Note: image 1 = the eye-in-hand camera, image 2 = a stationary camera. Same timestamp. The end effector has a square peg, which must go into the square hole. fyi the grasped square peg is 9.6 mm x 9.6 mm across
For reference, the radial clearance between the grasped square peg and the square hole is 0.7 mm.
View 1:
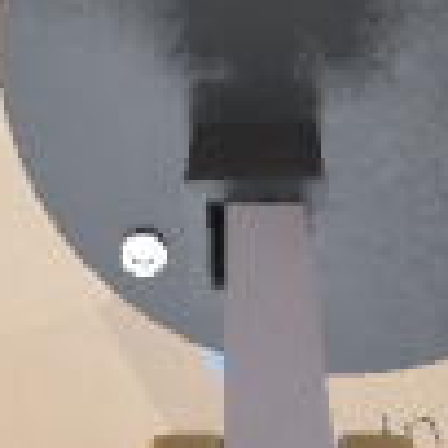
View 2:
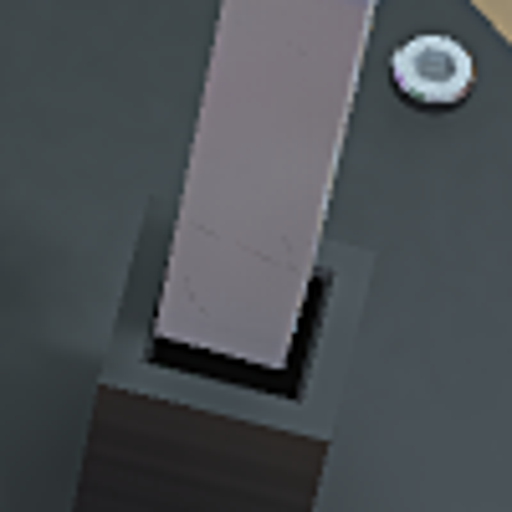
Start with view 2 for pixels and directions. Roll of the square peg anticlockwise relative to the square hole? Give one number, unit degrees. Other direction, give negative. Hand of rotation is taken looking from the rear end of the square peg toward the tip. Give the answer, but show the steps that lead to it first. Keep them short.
Across its tip, its midline runs from [170, 282] to [297, 318]
Matched to the square hole, that would run from [169, 284] to [298, 316]
So it's rolled about 2° clockwise
Answer: -2
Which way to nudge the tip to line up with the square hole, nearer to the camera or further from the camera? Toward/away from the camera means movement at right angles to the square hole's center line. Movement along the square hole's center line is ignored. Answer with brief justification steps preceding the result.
View 2: tip at [233, 300], square hole at [238, 316]
View 1: tip at [265, 239], square hole at [256, 244]
Let g be the gap along the axis, d the offset away from view 2's camera, and s the offset to the right in view 2
s ≈ -0.6 mm
In view 2 it looks 1.1 mm out along the axis: 0.56 g + 0.83 d = 1.1
In view 1 it looks 1.1 mm across the axis (right is positive): 1.0 d + 0.07 s = 1.1
Solving: g = 0.3 mm, d = 1.1 mm
Answer: nearer
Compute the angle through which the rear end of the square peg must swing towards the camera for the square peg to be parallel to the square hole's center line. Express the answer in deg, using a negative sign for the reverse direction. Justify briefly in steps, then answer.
If it were straight, the square peg would be seen about 34° from end-on
It's seen about 35° from end-on
Its rear end leans 35 - 34 = 1° further from the camera, so its tip points nearer to the camera
Answer: 1
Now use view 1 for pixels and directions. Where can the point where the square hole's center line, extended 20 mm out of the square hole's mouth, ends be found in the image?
[255, 311]
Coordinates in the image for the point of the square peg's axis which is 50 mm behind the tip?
[276, 437]
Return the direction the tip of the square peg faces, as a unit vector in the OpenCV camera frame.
[-0.06, -0.31, 0.95]
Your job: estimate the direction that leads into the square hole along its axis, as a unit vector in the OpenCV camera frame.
[-0.03, -0.32, 0.95]
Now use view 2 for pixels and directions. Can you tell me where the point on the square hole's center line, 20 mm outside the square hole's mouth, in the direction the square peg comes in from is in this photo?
[274, 160]
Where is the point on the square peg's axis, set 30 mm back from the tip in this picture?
[288, 53]
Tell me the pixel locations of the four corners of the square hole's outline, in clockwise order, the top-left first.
[181, 238], [327, 275], [296, 396], [149, 358]
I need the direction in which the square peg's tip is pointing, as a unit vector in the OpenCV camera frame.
[-0.07, 0.61, 0.79]
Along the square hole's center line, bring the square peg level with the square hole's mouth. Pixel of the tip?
[233, 302]
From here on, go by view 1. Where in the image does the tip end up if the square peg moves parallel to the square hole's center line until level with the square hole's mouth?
[265, 239]
